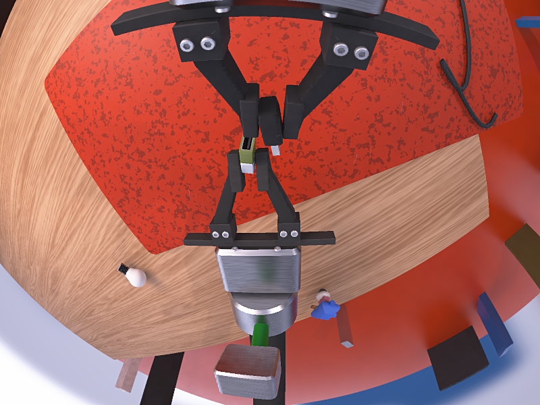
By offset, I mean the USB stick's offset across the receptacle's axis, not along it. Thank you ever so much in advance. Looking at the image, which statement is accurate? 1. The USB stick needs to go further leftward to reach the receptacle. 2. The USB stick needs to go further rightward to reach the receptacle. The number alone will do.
1

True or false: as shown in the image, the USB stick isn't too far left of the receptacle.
True

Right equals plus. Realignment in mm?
-18.1 mm

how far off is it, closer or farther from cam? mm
closer, 5.5 mm

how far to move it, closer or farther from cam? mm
farther, 5.5 mm

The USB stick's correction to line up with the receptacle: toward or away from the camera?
Away

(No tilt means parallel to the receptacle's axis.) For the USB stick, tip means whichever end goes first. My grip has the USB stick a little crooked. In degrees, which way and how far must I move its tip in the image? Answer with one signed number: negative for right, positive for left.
11°

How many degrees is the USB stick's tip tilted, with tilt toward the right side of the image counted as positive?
11°
